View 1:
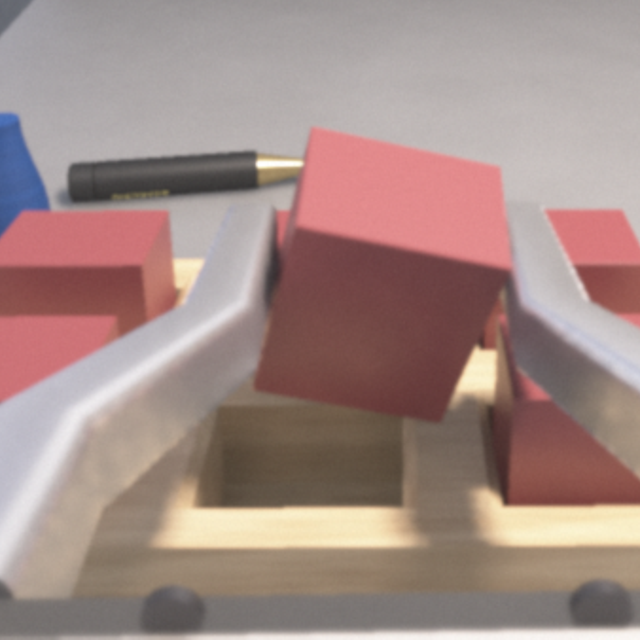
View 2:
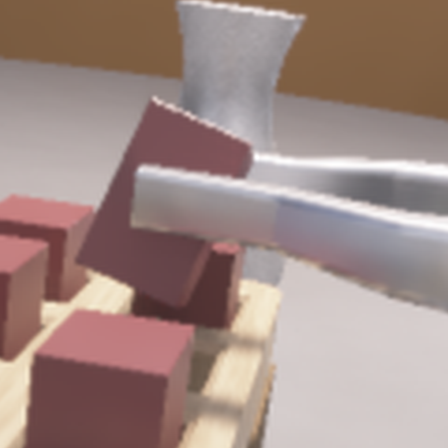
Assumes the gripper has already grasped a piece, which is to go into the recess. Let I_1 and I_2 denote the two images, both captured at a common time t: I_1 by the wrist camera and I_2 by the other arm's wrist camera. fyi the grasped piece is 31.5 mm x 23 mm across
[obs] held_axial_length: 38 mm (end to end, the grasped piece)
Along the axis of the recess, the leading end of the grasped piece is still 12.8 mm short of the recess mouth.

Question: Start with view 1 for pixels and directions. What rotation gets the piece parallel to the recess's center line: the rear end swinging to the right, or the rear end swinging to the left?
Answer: Left

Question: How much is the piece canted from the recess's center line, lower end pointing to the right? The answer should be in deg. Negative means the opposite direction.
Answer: -12.9

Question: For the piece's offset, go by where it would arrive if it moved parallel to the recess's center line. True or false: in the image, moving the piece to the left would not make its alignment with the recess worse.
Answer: True

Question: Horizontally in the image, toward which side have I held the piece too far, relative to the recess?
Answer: The right.

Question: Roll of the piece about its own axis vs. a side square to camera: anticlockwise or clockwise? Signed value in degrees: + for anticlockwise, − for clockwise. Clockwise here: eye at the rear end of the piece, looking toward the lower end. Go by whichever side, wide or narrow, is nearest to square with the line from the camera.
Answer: 11.9

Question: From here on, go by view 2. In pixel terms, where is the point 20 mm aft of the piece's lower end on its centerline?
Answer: (170, 203)

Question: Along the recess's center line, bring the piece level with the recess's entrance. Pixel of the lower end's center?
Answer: (125, 342)

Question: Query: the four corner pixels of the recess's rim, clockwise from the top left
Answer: (111, 328), (220, 346), (200, 391), (78, 370)

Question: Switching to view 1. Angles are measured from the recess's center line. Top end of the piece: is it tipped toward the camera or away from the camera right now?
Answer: toward

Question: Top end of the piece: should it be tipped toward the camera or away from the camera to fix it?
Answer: away

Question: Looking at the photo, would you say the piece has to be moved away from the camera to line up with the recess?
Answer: No

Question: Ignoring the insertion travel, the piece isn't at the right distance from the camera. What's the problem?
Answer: It's too far from the camera.

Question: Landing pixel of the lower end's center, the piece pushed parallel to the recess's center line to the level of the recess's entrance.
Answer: (352, 413)

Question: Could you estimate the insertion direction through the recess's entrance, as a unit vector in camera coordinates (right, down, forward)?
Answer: [0.00, 0.94, 0.33]

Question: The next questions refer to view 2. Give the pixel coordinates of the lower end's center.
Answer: (132, 286)

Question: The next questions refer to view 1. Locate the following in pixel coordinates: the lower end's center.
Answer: (351, 351)

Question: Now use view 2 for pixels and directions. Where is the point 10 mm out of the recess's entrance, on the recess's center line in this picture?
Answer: (159, 313)

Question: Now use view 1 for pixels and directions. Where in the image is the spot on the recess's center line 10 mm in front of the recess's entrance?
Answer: (302, 394)

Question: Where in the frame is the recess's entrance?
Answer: (304, 443)

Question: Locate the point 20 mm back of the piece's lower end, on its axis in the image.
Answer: (378, 273)

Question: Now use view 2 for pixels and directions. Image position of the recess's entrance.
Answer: (153, 357)
